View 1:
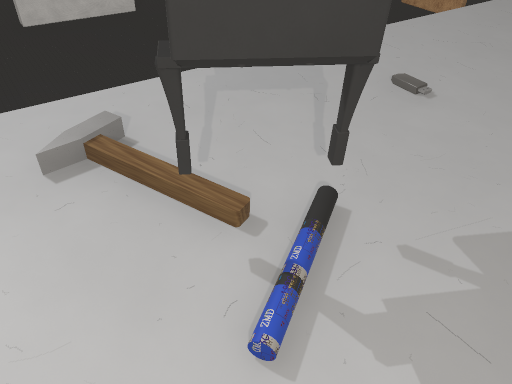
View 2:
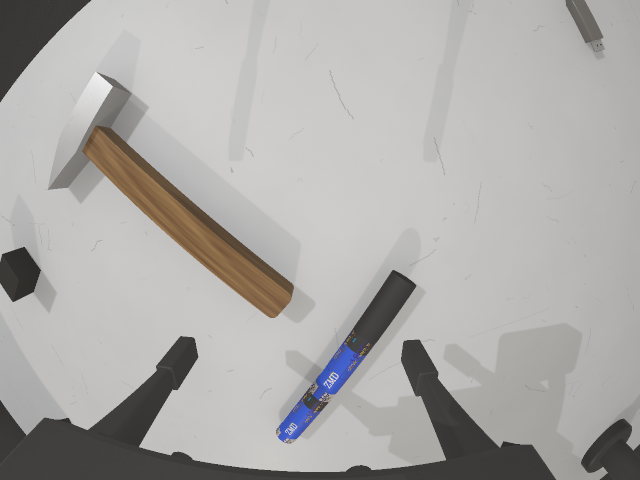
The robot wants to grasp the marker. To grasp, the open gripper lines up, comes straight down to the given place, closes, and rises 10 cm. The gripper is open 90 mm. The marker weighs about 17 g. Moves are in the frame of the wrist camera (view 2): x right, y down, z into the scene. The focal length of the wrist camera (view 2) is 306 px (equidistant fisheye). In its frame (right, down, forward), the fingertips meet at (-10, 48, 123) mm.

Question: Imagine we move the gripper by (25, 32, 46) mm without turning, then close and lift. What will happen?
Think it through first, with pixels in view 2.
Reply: Open fingertips: (270, 373) and (418, 370)
Their height above the table: 14 mm
Way in: clear.
The fingers overlap it by 3 mm from their tips.
They meet a corner or a slope.
That's too steep for friction to hold.
Answer: It slips out of the fingers as they lift.
